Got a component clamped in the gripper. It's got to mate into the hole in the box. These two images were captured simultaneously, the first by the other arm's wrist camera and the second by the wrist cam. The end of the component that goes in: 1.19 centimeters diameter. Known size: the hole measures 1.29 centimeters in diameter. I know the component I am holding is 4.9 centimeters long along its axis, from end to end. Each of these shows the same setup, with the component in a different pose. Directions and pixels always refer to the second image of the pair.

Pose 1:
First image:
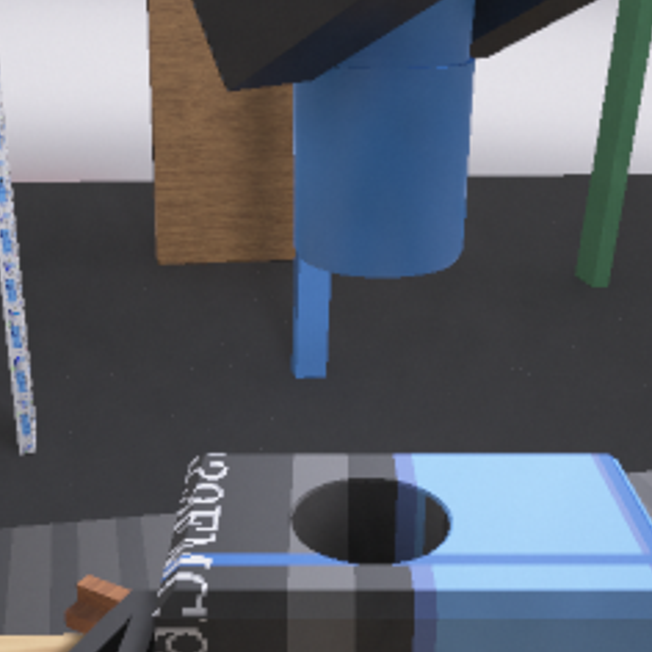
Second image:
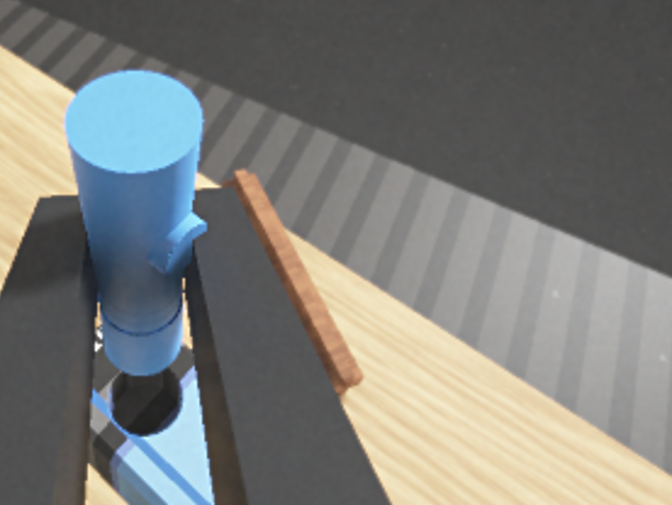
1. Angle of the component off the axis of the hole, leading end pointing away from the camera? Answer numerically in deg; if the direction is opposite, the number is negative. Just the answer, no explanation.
0

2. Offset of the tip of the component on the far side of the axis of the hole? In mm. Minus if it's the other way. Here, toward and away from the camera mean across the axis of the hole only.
0.0
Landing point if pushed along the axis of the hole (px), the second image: (145, 397)

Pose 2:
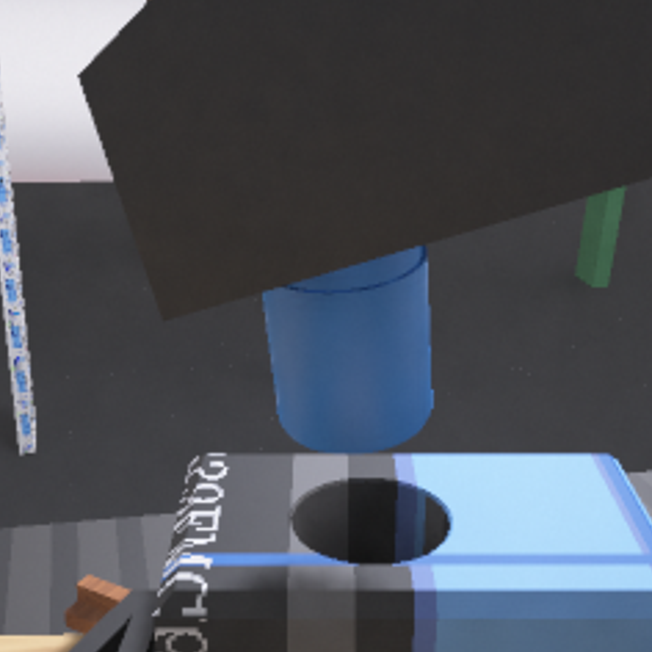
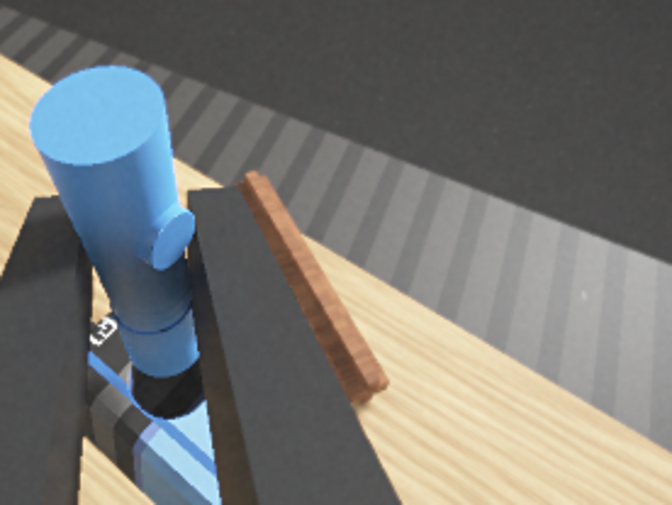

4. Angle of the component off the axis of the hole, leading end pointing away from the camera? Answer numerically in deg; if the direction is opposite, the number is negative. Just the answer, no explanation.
2

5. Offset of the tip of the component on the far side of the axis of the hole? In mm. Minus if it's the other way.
1.3
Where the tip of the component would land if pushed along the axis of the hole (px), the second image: (165, 369)

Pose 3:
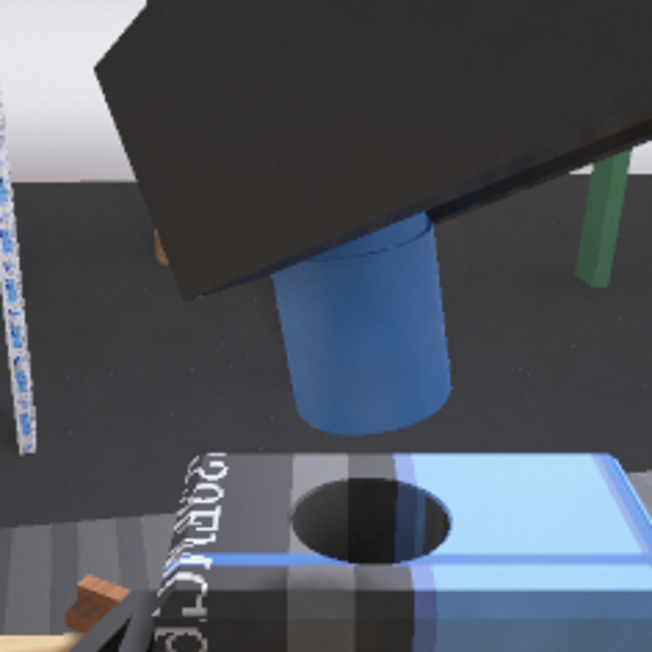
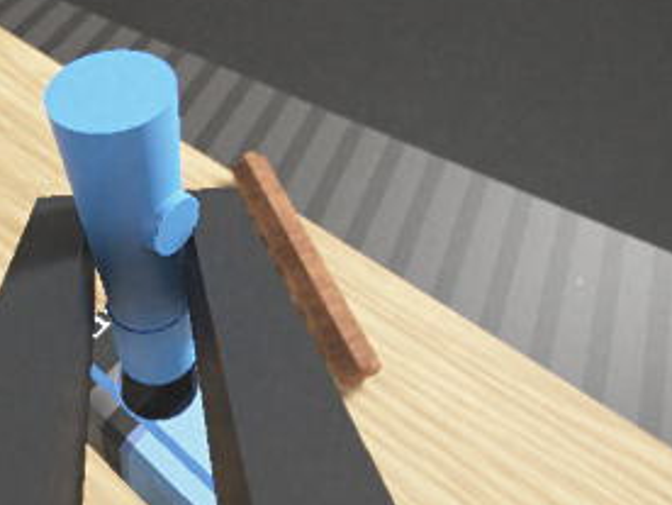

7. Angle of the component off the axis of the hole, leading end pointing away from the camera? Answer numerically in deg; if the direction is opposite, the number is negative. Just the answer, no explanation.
-7

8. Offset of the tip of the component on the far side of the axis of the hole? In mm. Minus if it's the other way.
0.1
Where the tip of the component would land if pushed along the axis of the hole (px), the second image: (158, 378)
